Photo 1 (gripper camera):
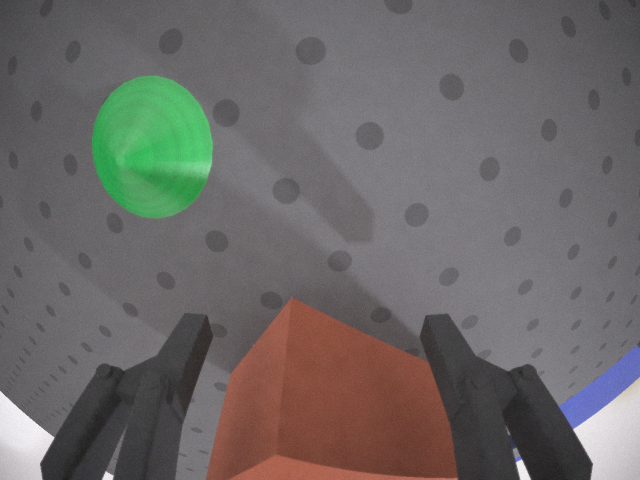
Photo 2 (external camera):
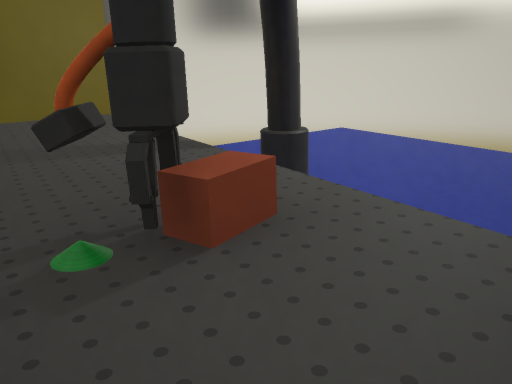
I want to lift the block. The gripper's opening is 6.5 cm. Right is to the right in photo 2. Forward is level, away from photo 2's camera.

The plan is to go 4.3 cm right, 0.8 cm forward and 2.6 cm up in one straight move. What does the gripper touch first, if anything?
The block
